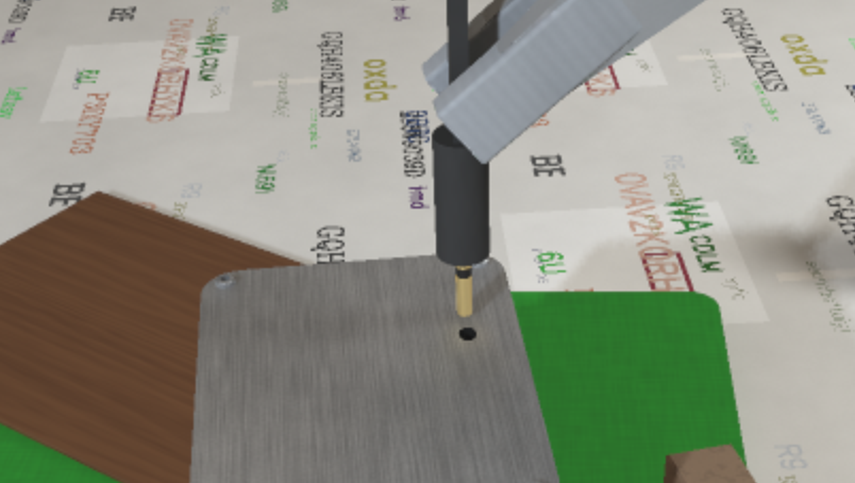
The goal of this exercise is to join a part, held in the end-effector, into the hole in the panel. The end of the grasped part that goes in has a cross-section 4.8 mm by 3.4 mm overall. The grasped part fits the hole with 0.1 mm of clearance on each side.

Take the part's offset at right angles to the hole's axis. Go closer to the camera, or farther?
Closer.
